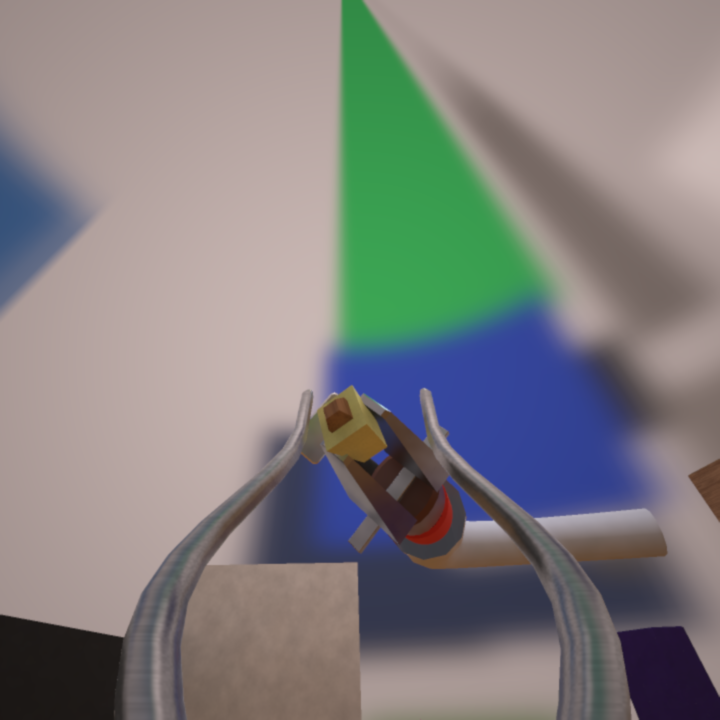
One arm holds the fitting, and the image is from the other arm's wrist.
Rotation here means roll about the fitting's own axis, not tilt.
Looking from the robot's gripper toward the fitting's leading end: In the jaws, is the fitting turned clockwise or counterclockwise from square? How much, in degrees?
counterclockwise, 27°
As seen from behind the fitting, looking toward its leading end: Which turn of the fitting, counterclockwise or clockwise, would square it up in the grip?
clockwise
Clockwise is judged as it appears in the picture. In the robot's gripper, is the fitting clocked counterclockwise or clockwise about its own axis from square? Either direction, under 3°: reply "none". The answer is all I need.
clockwise
